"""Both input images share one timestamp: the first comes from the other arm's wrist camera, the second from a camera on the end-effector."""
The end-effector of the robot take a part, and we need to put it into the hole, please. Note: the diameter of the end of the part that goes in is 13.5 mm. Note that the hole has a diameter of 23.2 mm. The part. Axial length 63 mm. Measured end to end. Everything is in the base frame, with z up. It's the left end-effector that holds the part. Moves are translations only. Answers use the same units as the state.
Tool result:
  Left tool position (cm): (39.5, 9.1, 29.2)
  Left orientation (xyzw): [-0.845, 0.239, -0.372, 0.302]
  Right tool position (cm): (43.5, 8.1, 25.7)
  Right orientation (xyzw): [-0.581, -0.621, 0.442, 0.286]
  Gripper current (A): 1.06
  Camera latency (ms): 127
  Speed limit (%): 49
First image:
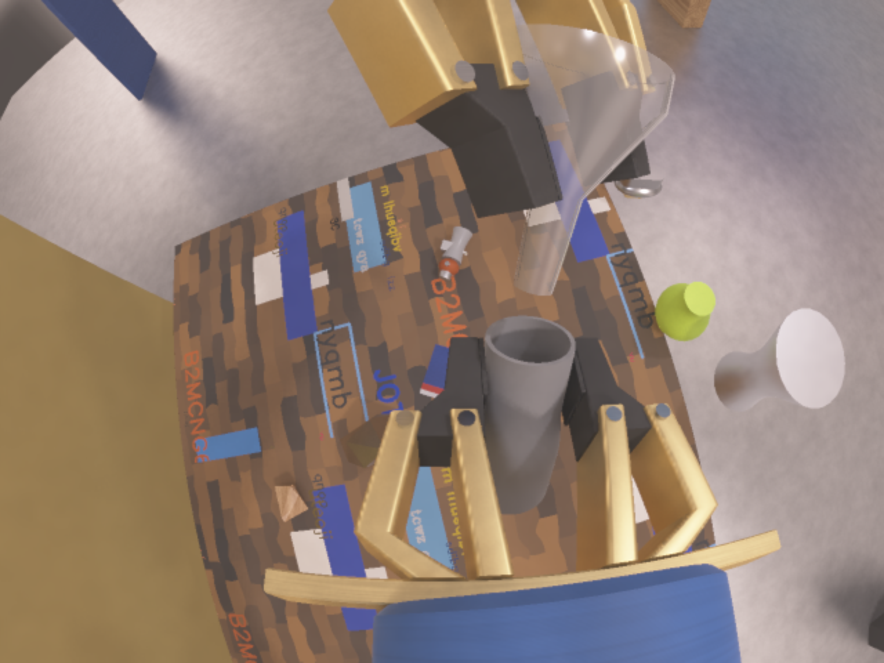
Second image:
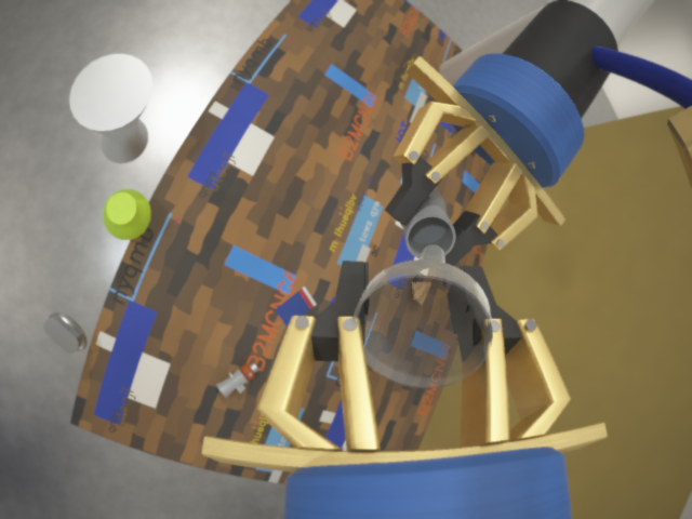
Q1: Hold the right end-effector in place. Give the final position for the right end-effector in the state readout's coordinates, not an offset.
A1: (43.5, 8.1, 25.7)
